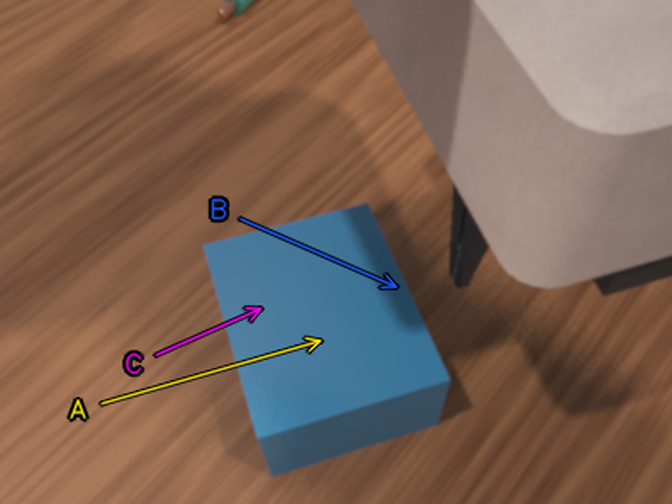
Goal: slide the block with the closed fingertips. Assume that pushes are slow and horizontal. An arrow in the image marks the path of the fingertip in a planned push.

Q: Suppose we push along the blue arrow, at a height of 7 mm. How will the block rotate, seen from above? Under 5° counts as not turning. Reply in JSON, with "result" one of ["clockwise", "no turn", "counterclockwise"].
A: {"result": "clockwise"}
